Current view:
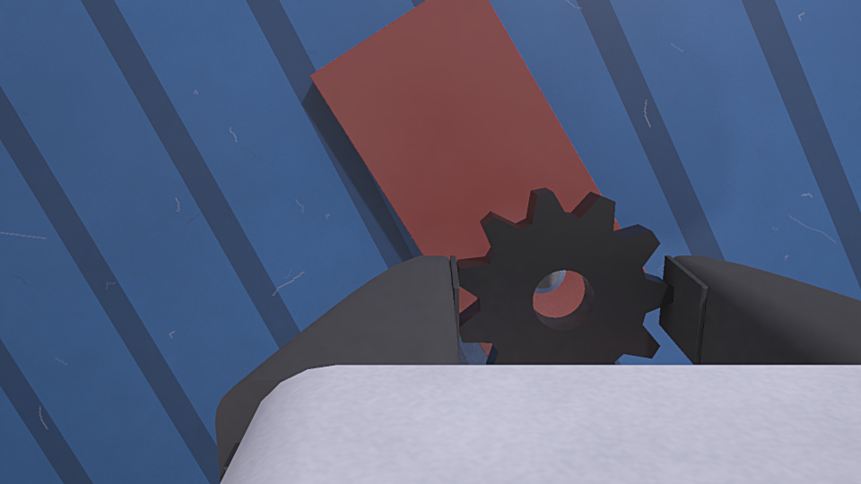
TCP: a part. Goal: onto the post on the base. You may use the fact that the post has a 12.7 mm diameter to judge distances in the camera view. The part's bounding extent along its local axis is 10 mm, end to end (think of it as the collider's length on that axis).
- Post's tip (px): (542, 271)
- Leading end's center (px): (555, 289)
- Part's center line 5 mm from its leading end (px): (559, 295)
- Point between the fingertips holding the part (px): (558, 290)
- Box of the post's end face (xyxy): [524, 253, 560, 288]
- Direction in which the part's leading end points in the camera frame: [0.00, -0.17, 0.99]
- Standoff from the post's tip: 20.0 mm
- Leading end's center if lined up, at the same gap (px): (556, 289)
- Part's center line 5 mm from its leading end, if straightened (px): (559, 295)
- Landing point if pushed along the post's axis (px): (541, 270)
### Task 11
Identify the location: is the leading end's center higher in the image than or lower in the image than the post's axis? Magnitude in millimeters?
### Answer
Higher, 0.1 mm
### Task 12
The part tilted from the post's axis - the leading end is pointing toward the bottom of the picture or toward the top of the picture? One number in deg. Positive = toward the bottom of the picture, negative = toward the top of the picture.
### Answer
0
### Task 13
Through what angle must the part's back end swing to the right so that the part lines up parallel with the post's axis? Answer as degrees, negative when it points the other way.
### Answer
0
